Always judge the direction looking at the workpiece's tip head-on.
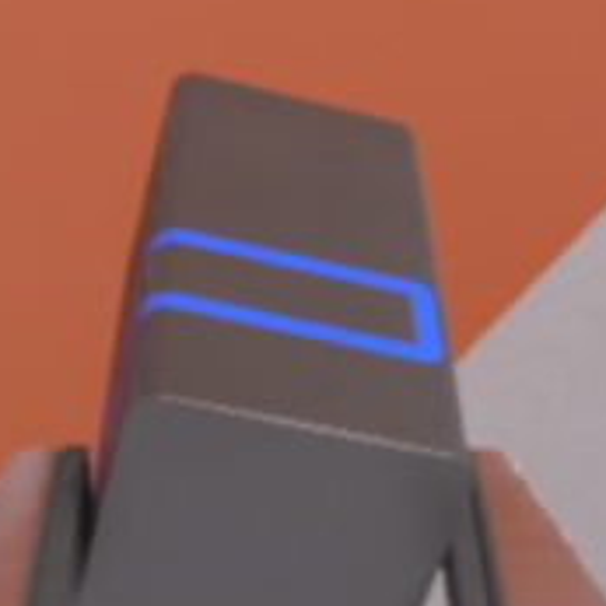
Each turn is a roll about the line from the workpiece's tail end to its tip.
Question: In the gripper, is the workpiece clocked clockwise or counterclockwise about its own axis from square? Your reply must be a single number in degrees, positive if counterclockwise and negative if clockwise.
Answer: 14
